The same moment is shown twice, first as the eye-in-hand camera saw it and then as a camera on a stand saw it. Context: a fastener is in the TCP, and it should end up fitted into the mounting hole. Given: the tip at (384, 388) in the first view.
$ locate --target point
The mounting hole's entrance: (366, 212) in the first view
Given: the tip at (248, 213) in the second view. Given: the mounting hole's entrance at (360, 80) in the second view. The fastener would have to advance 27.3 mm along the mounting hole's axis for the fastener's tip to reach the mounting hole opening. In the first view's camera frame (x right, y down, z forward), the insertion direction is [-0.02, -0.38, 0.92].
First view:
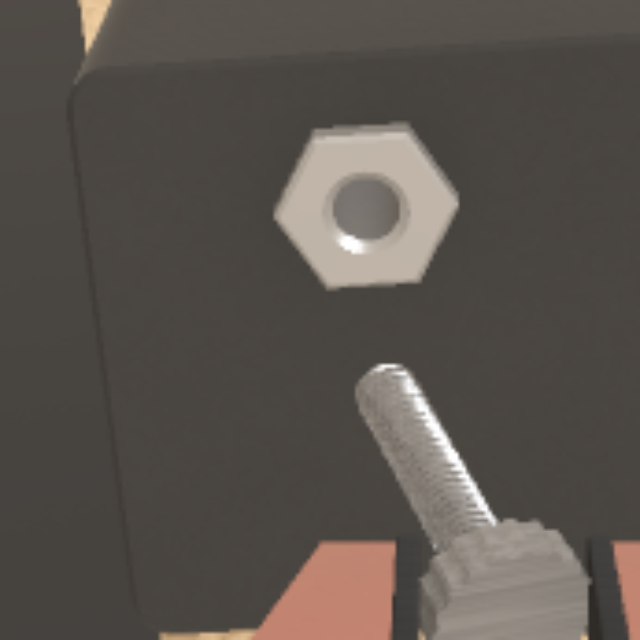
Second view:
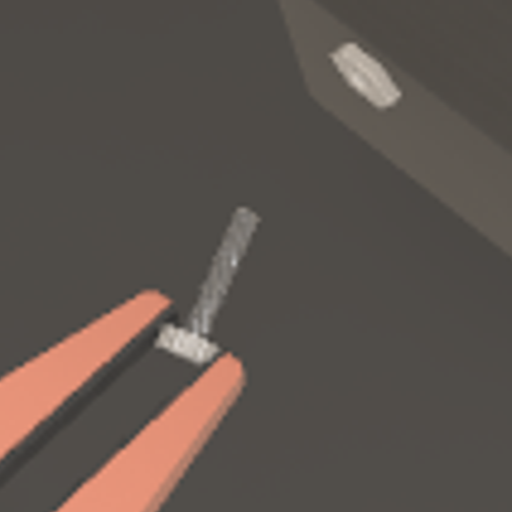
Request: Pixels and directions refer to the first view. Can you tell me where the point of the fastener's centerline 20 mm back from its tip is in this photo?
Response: (489, 577)
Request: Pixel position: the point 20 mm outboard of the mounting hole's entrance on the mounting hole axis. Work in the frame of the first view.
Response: (357, 317)
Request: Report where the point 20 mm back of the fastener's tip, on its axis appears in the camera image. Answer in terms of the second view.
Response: (195, 331)
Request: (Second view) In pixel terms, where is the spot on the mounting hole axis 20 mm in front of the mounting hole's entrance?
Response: (271, 168)
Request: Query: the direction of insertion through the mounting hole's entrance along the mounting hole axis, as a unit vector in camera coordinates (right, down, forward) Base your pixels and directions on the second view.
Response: [0.64, -0.70, 0.32]
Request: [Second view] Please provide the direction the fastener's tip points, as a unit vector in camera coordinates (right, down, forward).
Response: [0.37, -0.91, 0.19]
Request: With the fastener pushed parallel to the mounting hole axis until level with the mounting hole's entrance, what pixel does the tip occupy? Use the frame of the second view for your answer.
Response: (370, 93)
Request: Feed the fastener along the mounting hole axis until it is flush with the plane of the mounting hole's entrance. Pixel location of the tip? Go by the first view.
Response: (392, 237)
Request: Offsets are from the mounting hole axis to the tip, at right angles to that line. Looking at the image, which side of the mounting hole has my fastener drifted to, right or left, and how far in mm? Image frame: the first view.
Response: Right, 2.0 mm
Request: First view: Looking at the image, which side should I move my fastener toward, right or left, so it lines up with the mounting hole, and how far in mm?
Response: Left, 2.0 mm
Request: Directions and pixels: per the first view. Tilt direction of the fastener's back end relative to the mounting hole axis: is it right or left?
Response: right
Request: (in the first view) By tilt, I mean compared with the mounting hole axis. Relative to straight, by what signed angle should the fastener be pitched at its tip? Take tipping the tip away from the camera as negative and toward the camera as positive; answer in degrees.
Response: -9°
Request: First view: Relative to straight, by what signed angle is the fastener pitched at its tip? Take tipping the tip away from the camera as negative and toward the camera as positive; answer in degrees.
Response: +9°
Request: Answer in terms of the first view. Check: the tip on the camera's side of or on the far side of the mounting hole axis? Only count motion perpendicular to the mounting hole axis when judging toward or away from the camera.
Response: far side
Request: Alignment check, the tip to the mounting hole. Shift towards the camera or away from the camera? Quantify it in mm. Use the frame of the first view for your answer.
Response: towards, 1.7 mm
